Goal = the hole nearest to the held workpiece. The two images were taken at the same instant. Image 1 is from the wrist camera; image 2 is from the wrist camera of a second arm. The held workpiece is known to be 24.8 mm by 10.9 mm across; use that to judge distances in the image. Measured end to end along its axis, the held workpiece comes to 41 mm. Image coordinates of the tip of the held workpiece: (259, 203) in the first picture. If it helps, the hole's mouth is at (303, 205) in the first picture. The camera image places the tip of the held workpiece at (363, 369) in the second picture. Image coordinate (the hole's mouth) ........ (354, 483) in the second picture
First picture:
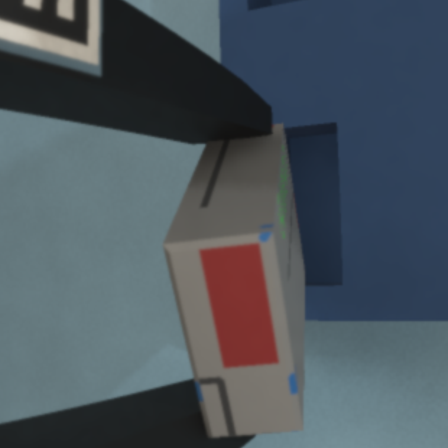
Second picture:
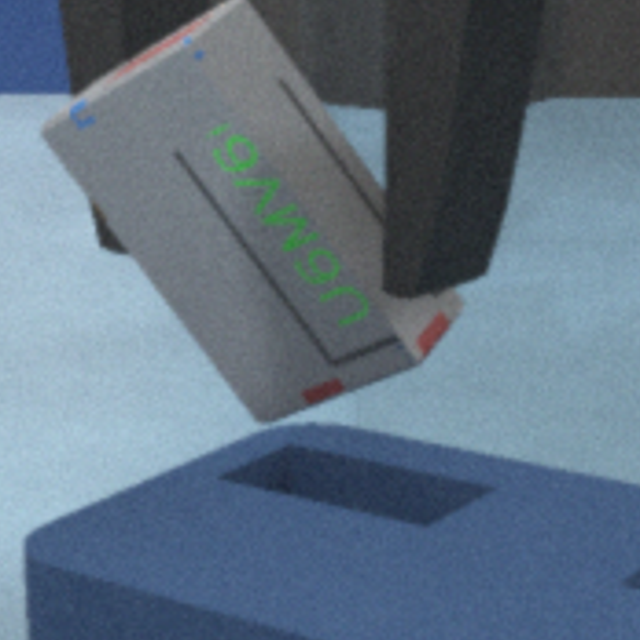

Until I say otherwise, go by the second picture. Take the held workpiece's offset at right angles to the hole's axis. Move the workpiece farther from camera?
No
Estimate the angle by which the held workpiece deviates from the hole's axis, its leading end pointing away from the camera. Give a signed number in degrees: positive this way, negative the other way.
+1.2
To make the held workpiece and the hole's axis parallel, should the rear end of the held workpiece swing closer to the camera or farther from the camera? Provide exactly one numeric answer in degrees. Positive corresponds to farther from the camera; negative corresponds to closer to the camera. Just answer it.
+1.2
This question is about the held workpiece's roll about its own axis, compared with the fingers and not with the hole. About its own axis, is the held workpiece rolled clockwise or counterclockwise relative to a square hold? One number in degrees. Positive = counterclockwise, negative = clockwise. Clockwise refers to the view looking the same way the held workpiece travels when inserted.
+5.2
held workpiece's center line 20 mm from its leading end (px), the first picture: (251, 260)
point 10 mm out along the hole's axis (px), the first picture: (278, 201)
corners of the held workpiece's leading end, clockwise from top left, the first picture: (216, 135), (279, 127), (300, 266), (241, 273)
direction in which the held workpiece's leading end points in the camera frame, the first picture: [0.09, -0.41, 0.91]
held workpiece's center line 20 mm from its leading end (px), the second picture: (253, 220)
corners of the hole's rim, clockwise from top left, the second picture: (214, 478), (290, 443), (497, 487), (427, 527)
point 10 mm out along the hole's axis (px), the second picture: (352, 392)
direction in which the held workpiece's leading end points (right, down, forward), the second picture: [0.57, 0.80, 0.17]
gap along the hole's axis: 12 mm
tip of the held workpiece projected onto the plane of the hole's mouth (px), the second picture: (365, 476)
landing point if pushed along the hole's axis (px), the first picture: (291, 207)
